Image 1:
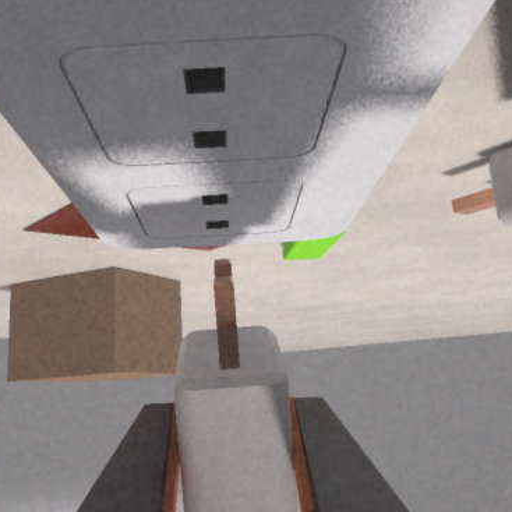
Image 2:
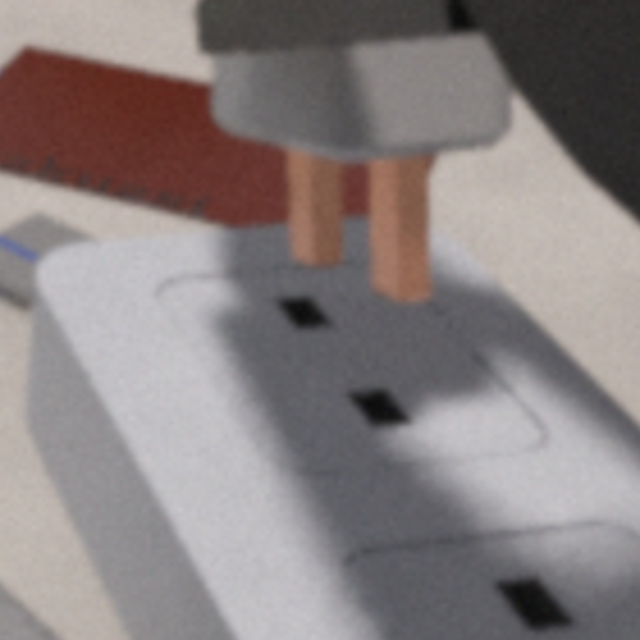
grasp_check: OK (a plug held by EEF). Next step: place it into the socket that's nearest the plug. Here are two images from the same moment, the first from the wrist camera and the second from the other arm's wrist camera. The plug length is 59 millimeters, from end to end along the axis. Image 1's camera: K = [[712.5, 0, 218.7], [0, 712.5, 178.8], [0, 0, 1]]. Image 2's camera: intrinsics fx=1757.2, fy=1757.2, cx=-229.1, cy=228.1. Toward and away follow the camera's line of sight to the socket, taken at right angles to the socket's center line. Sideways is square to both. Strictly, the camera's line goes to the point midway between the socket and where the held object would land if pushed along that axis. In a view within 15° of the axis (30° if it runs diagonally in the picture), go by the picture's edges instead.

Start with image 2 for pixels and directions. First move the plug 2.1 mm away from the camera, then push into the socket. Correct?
No. Tilt the plug's rear end 11 degrees right and 17 degrees towards the camera, pivoting on its tip. Then make that move, and push it straight in.
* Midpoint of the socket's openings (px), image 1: [216, 213]
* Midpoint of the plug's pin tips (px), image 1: [222, 269]
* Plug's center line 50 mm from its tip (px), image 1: [239, 493]
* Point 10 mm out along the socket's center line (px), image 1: [218, 256]
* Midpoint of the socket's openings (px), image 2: [339, 358]
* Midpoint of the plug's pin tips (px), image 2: [357, 279]
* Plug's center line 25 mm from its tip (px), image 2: [351, 77]
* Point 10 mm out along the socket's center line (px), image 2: [352, 292]
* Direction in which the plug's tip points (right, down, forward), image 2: [0.08, 0.98, 0.17]
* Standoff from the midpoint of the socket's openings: 13.2 mm
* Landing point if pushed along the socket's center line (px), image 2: [340, 367]
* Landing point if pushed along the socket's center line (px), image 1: [219, 210]
